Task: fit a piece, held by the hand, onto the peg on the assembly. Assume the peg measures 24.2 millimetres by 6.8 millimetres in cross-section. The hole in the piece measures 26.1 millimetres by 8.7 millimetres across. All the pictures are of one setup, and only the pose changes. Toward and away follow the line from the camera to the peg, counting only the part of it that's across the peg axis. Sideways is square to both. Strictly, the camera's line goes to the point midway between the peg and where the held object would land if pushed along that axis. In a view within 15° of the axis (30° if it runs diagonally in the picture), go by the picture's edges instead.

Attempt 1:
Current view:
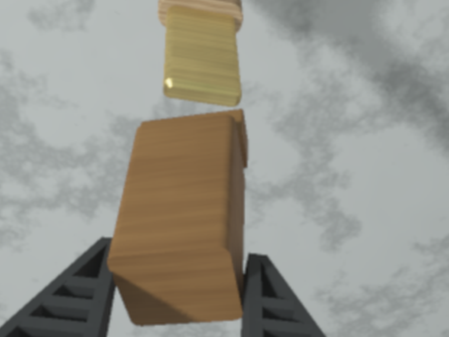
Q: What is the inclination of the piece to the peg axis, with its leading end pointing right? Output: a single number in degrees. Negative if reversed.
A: 4
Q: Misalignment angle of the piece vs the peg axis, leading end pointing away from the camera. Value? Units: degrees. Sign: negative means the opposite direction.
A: 1
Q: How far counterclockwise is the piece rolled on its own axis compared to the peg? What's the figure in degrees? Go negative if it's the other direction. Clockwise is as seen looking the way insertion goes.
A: 21
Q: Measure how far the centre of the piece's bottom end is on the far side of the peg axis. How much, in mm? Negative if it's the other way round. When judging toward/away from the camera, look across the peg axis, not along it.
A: -0.6
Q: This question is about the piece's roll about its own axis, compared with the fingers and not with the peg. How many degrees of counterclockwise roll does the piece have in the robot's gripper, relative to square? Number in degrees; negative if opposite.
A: 16
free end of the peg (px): [202, 96]

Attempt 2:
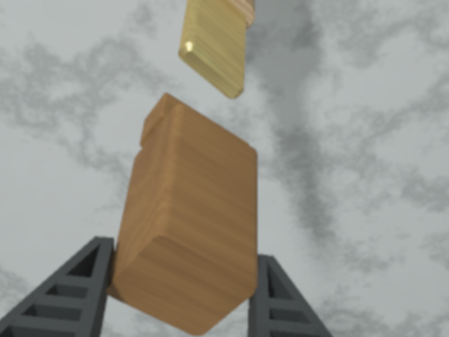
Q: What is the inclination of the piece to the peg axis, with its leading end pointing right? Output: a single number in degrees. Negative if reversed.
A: 0
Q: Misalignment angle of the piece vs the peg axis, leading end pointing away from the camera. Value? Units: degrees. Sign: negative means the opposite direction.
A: 0
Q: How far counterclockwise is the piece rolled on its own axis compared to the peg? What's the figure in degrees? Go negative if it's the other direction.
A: 7
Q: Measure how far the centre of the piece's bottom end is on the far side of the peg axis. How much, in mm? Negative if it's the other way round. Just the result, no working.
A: 3.3
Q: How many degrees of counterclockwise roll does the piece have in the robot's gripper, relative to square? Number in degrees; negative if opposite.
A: -29
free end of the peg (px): [211, 74]

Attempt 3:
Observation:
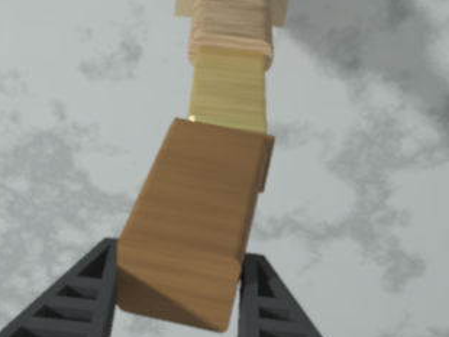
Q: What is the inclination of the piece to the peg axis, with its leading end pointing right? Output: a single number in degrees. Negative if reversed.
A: 8
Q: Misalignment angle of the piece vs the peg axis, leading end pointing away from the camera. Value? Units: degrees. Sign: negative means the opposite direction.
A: 1
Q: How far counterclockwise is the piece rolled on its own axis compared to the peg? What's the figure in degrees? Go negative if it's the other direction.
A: 0
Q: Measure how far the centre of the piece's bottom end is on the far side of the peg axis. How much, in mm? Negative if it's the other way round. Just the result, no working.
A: -2.1
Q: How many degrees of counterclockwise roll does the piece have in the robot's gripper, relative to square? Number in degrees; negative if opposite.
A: 0
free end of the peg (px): [226, 132]

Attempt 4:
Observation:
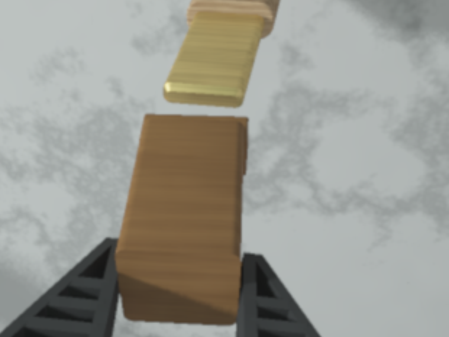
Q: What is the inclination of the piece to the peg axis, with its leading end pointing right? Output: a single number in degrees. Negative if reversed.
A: -7
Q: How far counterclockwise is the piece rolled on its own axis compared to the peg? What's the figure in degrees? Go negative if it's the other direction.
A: -1
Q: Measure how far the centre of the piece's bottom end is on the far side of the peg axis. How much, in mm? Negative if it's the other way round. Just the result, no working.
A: 2.9
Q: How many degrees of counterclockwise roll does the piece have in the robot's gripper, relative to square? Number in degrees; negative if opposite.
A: 6
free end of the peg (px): [201, 98]

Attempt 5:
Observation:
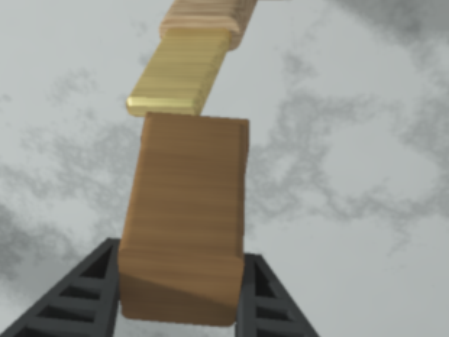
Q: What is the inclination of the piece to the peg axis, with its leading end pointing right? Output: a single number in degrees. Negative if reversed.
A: -9
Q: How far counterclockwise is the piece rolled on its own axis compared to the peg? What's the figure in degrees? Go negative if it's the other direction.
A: -9
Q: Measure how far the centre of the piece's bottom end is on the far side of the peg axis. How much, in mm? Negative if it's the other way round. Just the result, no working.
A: -9.1
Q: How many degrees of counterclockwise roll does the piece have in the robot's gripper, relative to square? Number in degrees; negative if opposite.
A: 2
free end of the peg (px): [161, 111]

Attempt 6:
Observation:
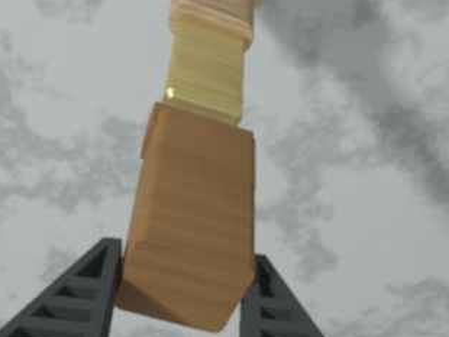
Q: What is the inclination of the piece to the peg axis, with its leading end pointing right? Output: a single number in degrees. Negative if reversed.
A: 0
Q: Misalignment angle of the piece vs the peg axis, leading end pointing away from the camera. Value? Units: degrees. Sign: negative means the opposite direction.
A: 0
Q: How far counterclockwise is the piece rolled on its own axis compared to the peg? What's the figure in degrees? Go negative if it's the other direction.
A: 0
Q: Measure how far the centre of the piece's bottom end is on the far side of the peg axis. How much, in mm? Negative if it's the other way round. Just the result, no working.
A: 0.3
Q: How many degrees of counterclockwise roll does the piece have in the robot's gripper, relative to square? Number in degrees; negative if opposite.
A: -13
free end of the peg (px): [202, 111]

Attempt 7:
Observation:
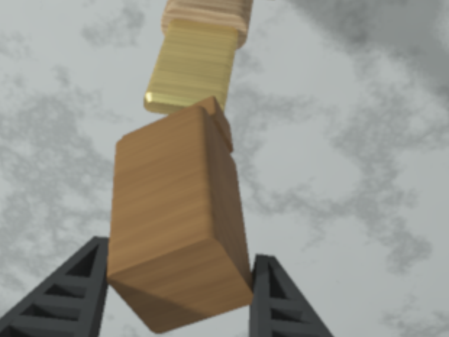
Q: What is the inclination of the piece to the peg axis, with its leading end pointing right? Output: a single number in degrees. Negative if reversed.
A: -10
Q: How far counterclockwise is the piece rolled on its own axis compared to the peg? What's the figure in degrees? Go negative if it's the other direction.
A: 31
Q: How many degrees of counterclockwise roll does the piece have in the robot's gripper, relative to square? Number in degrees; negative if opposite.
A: 31
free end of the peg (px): [182, 110]

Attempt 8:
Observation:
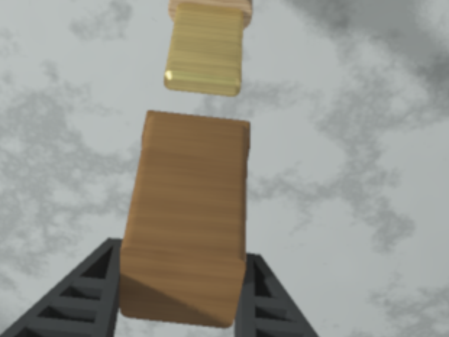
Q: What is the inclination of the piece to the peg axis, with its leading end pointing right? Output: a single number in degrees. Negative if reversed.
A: 0
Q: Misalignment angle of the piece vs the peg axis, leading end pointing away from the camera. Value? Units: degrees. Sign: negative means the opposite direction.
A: 0
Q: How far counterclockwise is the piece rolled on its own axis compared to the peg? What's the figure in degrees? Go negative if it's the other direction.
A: 0
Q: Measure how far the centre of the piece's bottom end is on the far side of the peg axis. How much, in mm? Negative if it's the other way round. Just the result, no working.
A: 0.0
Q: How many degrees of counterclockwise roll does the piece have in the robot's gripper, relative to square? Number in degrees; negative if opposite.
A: 0
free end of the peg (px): [201, 86]
